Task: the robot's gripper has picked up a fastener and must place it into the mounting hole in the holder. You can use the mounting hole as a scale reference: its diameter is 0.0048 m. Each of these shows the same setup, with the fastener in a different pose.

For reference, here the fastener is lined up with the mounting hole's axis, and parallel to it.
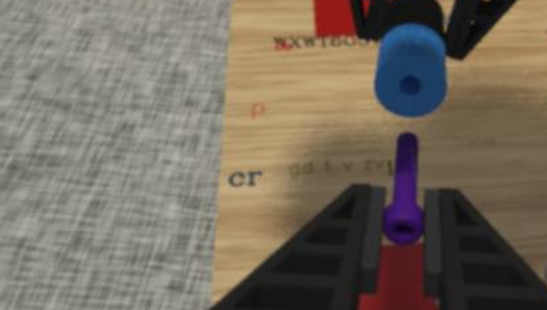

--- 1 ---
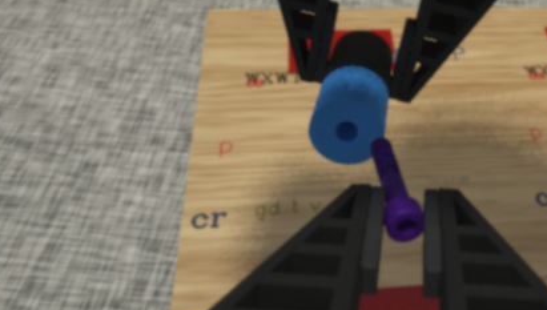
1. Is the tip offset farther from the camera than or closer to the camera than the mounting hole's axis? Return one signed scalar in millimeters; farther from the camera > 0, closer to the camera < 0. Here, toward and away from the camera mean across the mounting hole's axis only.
-5

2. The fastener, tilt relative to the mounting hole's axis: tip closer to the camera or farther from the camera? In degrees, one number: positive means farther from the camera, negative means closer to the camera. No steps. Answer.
+4.0

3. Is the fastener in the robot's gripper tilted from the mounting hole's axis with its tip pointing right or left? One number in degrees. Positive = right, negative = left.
-13.3
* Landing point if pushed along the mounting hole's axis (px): [383, 119]

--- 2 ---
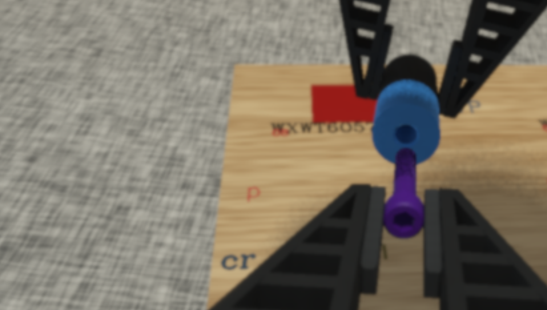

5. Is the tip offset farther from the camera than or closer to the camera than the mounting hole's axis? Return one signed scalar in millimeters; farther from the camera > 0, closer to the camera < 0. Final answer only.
-6

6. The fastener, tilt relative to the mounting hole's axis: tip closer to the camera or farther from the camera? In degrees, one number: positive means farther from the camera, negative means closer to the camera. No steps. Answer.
+3.4

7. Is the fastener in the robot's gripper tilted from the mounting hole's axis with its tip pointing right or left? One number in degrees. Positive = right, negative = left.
-0.4
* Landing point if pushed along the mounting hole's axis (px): [408, 109]

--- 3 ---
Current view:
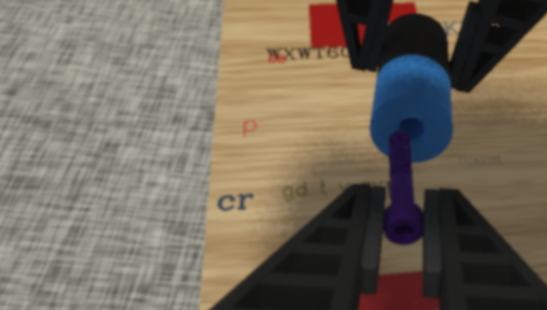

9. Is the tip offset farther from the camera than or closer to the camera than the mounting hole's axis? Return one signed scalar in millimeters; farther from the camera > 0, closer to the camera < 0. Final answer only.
+2

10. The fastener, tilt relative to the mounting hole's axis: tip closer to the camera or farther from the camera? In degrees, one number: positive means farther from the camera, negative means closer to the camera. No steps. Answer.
-0.4

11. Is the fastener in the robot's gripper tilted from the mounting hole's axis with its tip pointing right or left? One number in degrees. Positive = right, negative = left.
-4.5
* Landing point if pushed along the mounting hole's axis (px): [399, 136]

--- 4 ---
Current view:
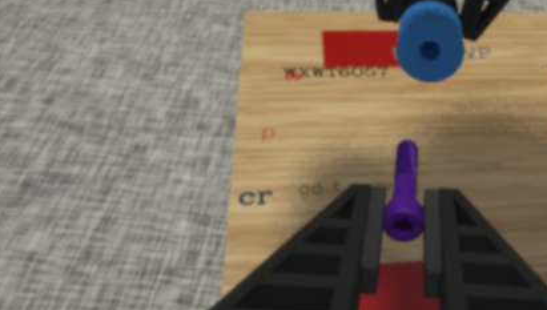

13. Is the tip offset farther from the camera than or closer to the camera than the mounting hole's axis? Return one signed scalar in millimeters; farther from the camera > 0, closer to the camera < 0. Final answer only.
+7

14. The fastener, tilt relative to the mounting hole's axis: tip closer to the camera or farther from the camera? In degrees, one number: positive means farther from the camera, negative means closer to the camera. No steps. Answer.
0.0

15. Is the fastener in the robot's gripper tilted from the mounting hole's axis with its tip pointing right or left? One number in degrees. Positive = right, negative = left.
0.0
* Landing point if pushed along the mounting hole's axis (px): [410, 80]

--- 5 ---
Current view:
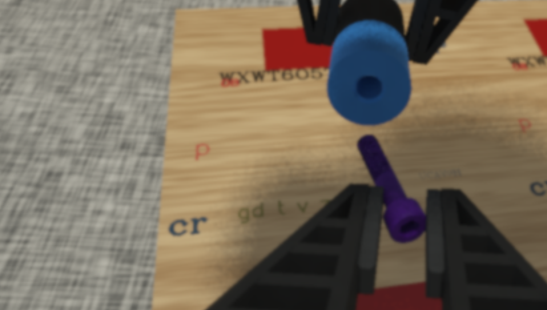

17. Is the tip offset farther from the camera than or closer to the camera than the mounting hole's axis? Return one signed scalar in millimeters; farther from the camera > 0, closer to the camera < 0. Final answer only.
+9

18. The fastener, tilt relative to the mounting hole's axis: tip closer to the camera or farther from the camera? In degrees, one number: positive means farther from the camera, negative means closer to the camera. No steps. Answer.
-3.7

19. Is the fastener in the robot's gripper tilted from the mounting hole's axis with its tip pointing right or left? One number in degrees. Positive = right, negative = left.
-17.1
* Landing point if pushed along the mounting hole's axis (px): [367, 134]

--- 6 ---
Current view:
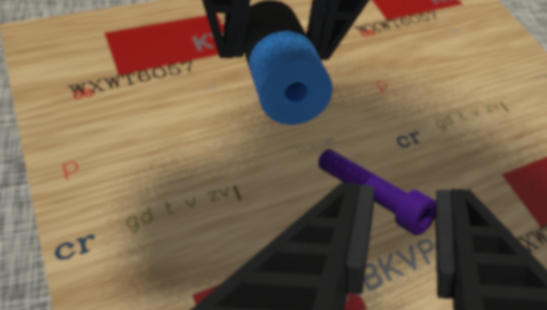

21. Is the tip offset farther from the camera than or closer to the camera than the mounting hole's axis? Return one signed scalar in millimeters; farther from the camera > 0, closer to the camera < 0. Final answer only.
0

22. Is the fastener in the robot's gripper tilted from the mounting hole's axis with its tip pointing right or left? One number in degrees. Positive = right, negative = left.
-26.8
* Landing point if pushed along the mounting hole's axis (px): [297, 92]
